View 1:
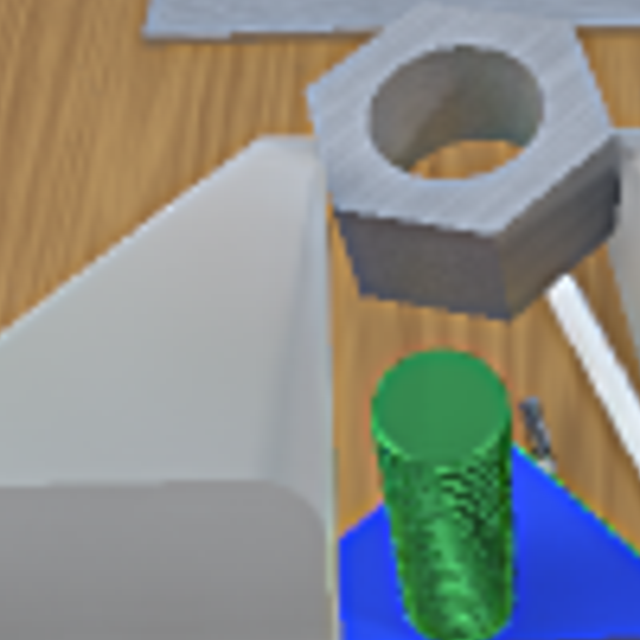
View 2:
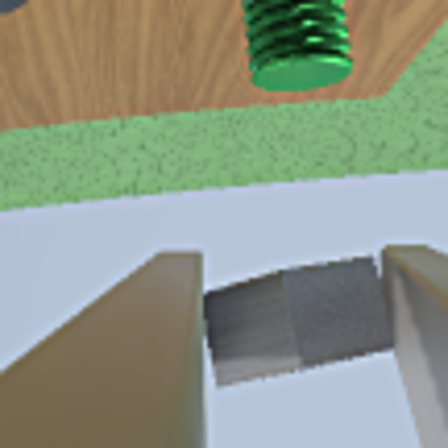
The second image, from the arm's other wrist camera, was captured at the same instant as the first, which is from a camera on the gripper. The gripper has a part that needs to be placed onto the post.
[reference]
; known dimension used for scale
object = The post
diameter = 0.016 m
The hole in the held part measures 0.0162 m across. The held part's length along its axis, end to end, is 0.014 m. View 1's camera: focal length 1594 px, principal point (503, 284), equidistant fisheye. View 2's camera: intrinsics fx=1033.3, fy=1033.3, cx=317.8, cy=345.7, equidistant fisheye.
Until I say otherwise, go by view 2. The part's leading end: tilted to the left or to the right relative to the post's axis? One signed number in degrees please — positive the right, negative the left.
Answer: -5

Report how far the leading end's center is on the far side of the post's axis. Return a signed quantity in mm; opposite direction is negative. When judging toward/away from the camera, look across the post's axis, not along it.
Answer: 3.4

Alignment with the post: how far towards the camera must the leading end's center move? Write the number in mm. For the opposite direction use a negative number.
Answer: 3.4
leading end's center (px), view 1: (474, 203)
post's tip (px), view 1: (439, 404)
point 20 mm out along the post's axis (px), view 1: (429, 298)
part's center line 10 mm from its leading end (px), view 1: (460, 136)
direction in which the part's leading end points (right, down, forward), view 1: [0.11, 0.58, 0.81]
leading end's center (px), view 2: (289, 278)
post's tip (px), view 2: (302, 77)
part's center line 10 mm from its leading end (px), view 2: (303, 344)
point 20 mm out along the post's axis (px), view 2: (318, 207)
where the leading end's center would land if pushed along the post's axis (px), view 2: (266, 88)
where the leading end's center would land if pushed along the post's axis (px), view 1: (483, 370)

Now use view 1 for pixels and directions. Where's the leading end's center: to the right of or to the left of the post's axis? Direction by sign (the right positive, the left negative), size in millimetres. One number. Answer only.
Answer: 5.2

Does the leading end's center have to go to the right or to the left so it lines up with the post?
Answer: left

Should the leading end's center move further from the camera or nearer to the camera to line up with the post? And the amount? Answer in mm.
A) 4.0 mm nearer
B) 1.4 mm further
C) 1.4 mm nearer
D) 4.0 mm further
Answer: A
